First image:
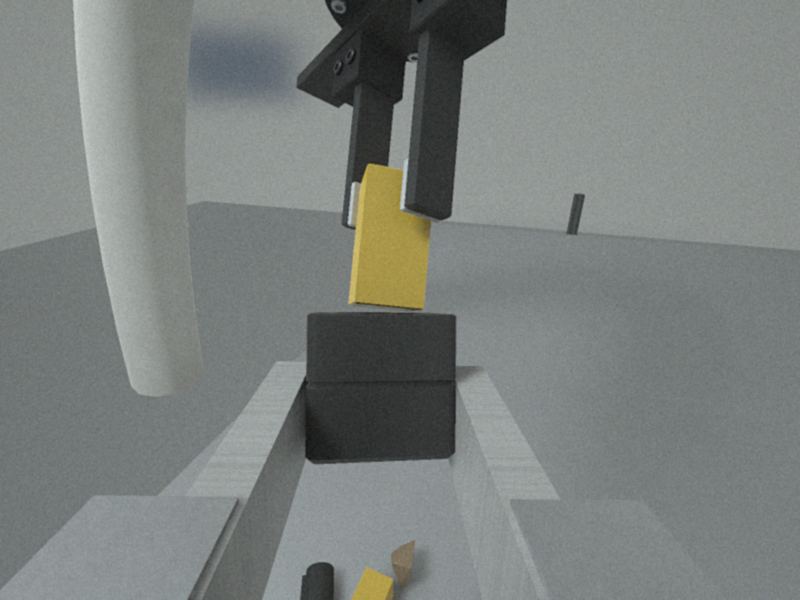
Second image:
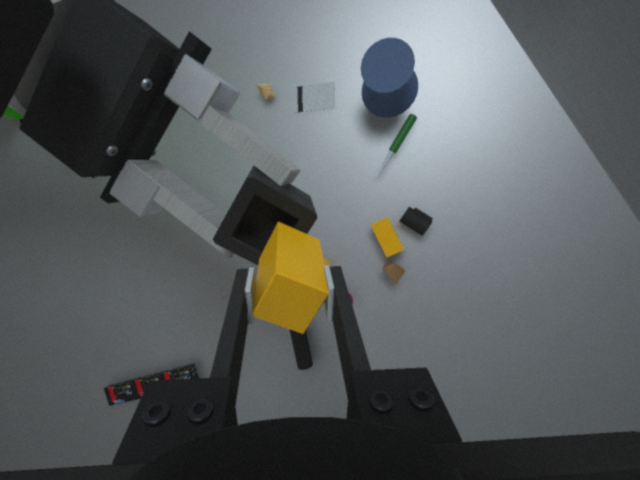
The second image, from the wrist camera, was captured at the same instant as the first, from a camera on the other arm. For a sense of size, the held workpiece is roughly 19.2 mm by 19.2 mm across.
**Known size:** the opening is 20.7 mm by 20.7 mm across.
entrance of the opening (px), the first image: (378, 312)
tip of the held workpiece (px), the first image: (383, 307)
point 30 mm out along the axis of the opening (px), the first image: (379, 198)
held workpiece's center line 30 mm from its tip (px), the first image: (392, 208)
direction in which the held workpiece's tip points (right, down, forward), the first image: [-0.09, 0.99, -0.07]
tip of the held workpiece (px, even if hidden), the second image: (289, 248)
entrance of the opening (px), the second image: (265, 228)
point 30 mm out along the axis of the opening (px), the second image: (261, 258)
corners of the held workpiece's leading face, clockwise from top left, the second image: (278, 222), (317, 239), (298, 272), (260, 257)
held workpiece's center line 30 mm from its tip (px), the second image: (290, 289)
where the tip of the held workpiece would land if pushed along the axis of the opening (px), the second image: (289, 247)
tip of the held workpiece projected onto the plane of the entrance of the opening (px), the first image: (383, 312)

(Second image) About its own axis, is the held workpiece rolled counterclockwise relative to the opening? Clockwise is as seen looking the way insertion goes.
yes

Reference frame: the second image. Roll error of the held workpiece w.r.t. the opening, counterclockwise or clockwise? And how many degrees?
counterclockwise, 5 deg

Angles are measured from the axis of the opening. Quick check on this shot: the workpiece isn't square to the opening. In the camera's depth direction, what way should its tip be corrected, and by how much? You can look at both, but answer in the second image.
Away from the camera, 5°

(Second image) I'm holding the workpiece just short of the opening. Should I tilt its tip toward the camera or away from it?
Away from the camera.

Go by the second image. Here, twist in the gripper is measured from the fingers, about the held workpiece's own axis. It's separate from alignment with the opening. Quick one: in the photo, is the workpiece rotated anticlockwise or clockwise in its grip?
It's rotated clockwise in its grip.

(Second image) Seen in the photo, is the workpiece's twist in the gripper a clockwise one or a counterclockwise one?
It's a clockwise twist.

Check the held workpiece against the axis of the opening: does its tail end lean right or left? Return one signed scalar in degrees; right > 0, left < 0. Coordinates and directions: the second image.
0

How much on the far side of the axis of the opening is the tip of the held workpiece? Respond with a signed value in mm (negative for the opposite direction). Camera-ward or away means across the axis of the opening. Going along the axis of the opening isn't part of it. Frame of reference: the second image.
8.2

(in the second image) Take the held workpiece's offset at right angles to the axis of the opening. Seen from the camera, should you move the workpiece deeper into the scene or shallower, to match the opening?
Shallower

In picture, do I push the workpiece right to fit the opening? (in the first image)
No

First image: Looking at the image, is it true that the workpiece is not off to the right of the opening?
No
